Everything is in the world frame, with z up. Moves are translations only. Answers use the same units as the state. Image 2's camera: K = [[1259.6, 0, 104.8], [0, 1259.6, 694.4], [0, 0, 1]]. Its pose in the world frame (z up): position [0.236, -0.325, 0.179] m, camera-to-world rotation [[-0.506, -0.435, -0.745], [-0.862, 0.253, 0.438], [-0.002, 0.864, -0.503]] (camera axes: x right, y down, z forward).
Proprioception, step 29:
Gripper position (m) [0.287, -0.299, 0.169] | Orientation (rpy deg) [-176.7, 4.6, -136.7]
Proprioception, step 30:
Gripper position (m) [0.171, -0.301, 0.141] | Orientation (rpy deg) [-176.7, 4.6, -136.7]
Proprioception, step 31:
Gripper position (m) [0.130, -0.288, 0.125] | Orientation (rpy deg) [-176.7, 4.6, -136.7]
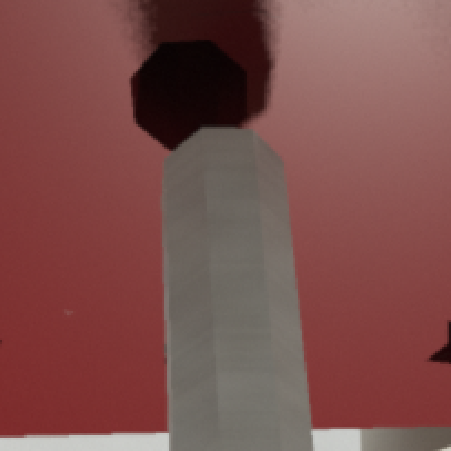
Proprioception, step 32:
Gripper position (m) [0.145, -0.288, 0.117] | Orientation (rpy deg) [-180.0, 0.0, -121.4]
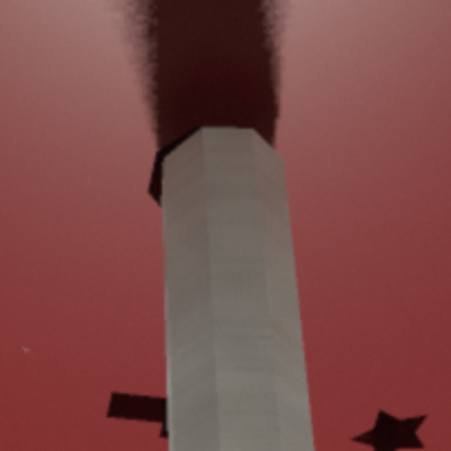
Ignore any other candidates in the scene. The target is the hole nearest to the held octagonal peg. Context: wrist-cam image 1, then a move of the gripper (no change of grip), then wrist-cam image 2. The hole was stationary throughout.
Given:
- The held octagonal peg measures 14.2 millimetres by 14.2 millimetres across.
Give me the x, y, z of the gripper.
[0.145, -0.288, 0.117]
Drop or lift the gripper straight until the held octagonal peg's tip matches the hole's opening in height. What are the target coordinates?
[0.145, -0.288, 0.110]
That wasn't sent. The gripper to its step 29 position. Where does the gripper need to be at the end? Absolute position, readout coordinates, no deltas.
[0.287, -0.299, 0.169]
